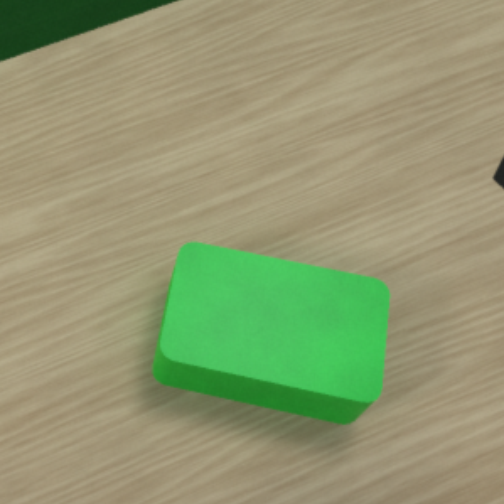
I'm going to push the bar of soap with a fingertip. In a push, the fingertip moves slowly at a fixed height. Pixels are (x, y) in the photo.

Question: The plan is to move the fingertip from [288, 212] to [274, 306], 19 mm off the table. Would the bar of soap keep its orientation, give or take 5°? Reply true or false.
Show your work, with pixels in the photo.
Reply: In the photo, it goes mostly down.
The center of mass is at [268, 332]. Projected to the push's height, it's at [271, 326].
The push's line passes through the center of mass.
Pushing down, through the center of mass, slides it with almost no turn.
Answer: true
